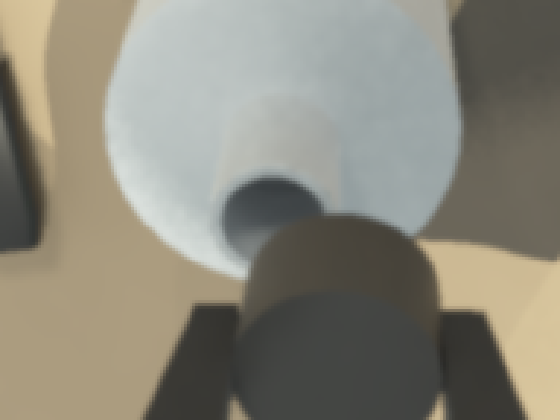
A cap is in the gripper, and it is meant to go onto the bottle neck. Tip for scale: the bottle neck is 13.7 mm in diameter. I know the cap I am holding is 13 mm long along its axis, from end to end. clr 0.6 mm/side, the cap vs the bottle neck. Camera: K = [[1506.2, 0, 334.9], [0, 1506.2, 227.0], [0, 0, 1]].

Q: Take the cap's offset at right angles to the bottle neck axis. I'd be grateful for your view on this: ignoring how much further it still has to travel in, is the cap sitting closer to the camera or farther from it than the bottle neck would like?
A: closer
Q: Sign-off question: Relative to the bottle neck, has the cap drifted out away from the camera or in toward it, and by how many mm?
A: In toward the camera, 1 mm
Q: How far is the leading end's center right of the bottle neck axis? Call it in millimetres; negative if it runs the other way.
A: 7
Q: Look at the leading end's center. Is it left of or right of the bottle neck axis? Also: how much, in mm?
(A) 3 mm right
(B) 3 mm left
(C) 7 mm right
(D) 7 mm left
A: C
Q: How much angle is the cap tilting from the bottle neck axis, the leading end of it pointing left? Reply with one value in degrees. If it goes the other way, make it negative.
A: -1.8
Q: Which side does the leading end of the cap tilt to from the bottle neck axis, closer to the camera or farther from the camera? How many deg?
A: 1.2 deg closer
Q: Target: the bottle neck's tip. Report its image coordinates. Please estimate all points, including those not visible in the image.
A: (273, 222)
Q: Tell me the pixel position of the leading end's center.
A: (342, 295)
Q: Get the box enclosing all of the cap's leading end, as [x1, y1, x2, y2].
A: [245, 211, 440, 373]
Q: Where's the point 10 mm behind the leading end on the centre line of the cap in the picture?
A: (337, 356)
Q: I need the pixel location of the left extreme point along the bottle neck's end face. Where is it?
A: (208, 218)
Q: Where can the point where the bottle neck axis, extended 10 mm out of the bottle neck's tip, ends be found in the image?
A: (268, 273)
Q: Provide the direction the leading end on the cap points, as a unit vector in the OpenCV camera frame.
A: [0.05, -0.53, 0.85]
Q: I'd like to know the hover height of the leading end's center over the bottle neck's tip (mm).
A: 15
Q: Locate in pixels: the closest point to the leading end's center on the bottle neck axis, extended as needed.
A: (265, 300)
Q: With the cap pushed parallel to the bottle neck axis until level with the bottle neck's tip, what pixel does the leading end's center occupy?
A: (344, 218)
